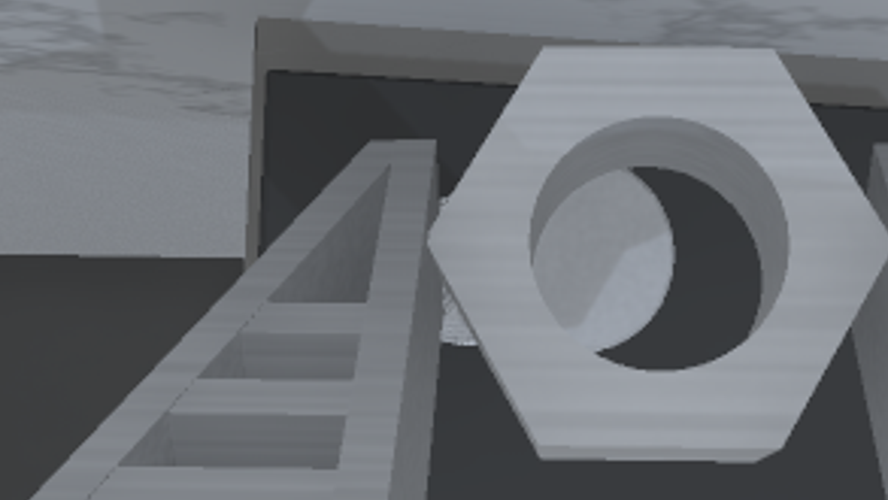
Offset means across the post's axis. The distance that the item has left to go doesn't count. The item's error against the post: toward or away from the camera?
Away
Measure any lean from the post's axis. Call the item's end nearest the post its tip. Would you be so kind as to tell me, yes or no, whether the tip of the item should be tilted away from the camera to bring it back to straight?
No
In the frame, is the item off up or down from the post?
down
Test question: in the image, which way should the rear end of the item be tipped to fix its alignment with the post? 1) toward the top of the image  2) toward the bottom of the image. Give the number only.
2
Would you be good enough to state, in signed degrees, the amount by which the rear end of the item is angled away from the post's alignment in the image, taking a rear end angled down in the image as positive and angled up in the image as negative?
-9.9°
